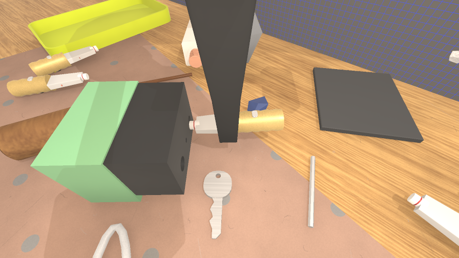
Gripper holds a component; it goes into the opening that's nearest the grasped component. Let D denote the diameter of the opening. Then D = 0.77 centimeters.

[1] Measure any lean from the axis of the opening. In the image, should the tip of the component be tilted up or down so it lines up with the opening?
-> up
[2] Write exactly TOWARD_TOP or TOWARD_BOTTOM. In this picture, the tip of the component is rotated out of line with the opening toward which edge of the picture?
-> TOWARD_BOTTOM
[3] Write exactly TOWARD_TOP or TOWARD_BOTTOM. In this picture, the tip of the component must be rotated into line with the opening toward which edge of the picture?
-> TOWARD_TOP
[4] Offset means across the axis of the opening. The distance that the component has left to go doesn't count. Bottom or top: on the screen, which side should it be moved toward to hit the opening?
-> top
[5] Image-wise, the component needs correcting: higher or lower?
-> Higher
